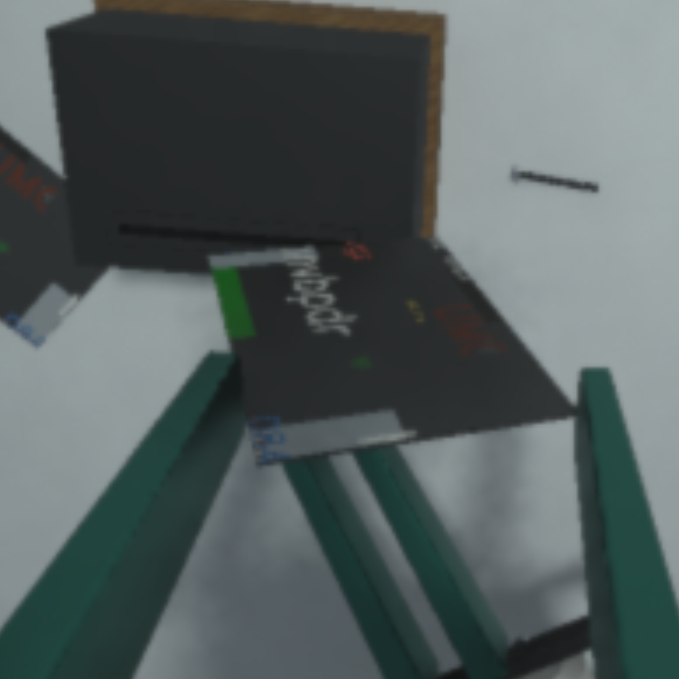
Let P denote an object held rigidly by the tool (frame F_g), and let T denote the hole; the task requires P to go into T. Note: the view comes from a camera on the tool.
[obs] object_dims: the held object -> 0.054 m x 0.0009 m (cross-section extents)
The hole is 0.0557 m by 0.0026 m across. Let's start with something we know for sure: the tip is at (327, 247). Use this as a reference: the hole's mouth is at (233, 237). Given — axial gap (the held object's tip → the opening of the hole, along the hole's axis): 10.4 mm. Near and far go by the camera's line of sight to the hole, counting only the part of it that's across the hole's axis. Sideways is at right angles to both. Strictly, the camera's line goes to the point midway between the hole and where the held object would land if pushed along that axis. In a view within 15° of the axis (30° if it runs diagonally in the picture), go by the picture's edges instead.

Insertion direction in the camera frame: [0.01, -0.45, 0.89]
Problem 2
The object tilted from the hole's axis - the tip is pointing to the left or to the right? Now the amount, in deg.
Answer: 18° left
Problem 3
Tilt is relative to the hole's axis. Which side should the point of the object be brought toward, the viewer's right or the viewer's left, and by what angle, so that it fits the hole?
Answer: The viewer's right, 18°
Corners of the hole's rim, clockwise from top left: (118, 224), (346, 241), (346, 251), (119, 234)
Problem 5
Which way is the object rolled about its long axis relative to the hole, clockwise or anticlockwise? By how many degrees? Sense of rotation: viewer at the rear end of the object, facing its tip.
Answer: 2° anticlockwise
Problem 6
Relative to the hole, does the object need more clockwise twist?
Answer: Yes.
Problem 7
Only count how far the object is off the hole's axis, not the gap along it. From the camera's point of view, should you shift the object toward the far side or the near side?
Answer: The far side
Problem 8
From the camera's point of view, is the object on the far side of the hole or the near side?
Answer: The near side
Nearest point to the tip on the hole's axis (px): (221, 252)
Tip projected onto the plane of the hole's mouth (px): (334, 232)
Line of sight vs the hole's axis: 25°
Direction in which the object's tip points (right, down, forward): [-0.33, -0.46, 0.82]
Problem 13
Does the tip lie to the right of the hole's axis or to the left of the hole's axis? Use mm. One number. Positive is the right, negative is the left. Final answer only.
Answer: 19.9
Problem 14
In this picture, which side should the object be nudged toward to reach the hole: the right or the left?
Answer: It should be nudged toward the left.
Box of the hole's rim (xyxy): [118, 224, 346, 251]
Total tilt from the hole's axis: 20°
